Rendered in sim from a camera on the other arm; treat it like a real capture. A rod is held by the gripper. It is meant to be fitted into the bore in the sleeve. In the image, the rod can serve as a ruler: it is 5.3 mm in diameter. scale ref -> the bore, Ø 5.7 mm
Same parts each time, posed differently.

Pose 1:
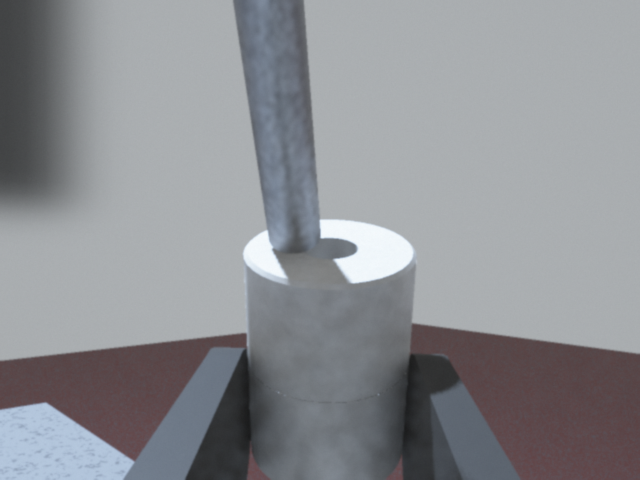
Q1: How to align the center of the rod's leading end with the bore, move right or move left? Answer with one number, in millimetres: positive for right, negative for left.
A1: 3.6

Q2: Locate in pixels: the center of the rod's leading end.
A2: (294, 235)

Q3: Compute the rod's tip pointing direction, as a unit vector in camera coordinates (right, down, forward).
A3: [0.06, 0.75, 0.66]

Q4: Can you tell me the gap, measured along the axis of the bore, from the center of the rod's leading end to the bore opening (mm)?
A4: 1.1

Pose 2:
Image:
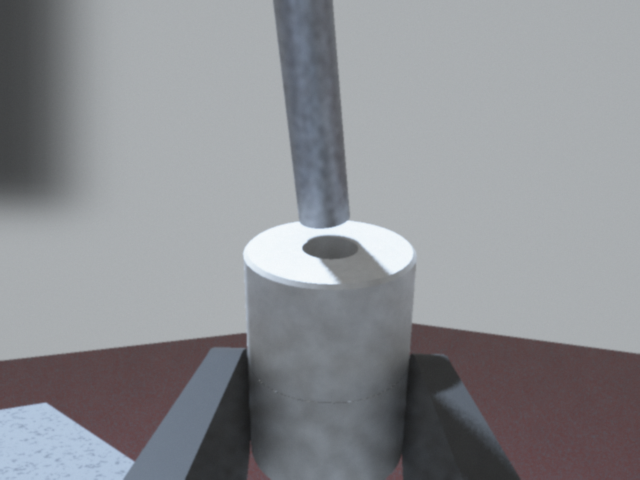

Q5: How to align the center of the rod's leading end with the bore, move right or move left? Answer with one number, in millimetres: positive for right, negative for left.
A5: 0.6

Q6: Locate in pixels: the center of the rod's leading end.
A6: (324, 218)

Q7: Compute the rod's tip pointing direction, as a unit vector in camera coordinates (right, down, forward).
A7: [0.09, 0.90, 0.43]

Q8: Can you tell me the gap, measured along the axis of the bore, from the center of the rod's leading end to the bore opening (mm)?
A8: 2.1

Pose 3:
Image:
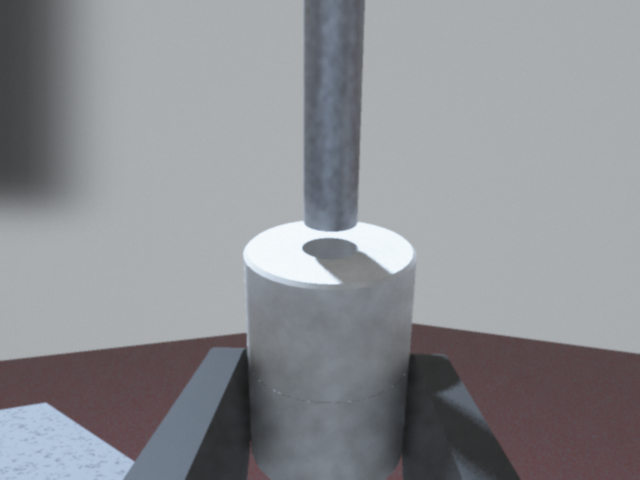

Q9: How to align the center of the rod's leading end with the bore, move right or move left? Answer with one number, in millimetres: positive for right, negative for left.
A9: 0.0

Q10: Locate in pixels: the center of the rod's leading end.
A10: (330, 222)

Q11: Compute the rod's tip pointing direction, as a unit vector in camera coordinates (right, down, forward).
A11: [-0.01, 0.93, 0.37]

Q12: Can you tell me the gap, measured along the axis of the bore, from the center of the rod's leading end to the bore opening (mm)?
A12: 2.7

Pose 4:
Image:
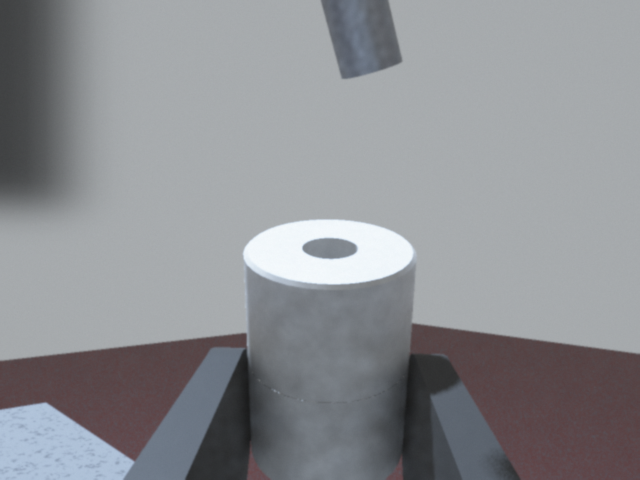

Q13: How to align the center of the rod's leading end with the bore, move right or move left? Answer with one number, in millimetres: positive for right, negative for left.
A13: -3.4

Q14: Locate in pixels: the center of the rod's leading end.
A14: (371, 69)

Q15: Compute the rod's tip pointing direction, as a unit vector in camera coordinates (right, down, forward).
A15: [0.28, 0.91, 0.32]

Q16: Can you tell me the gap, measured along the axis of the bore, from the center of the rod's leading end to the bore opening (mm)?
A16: 17.8

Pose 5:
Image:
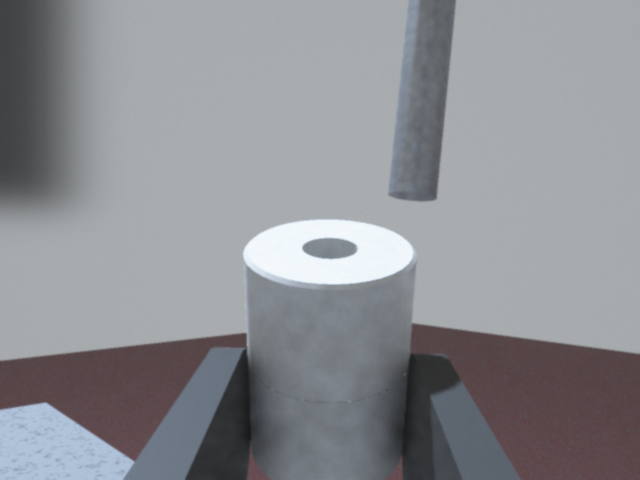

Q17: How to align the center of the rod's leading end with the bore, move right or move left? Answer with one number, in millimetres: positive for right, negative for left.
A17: -8.3

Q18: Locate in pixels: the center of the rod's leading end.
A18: (412, 196)

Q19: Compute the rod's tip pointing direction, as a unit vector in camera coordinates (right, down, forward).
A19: [-0.11, 0.99, -0.10]

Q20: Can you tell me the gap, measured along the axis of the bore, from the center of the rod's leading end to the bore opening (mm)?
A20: 3.2

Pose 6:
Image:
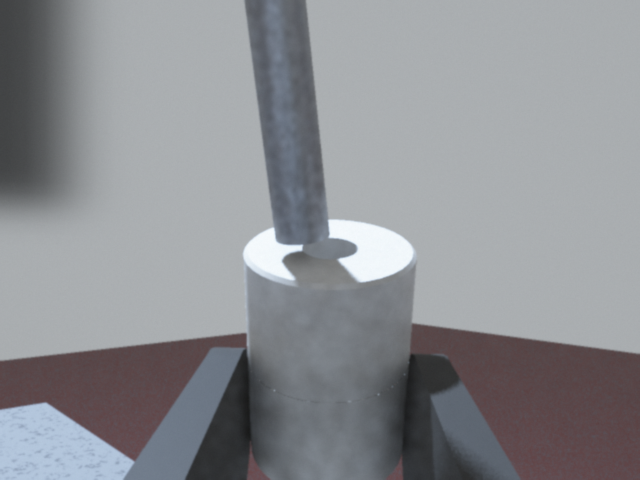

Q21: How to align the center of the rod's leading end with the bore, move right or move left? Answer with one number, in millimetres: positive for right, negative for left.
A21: 2.7

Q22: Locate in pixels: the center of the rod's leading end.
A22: (302, 236)

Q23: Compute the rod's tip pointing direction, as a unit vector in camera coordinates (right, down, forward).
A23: [0.10, 0.95, 0.29]

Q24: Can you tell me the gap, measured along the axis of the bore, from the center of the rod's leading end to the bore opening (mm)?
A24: 1.9

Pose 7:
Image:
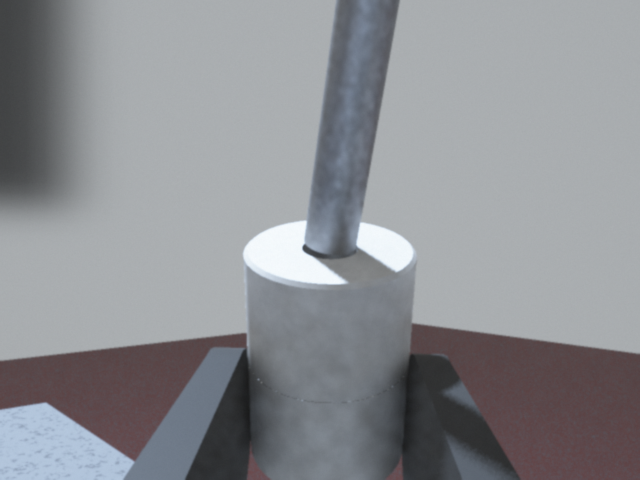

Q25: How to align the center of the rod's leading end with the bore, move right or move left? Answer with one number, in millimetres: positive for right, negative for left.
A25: 0.0

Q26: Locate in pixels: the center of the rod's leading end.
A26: (330, 242)

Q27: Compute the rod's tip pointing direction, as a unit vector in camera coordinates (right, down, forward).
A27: [-0.13, 0.89, 0.43]

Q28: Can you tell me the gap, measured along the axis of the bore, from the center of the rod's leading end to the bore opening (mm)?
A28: 0.5

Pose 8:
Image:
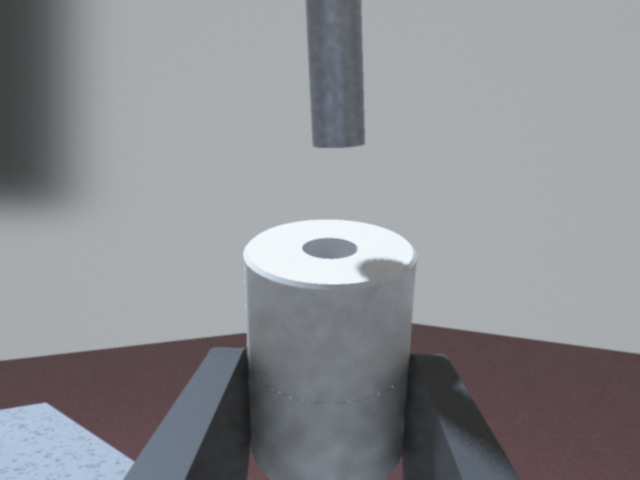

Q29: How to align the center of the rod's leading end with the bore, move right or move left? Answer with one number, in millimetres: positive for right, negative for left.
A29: -0.7

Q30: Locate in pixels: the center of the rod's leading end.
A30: (338, 144)

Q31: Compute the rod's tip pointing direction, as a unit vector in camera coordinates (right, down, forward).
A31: [0.05, 0.96, 0.27]

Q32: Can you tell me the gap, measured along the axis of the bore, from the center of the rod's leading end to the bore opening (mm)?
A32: 9.6
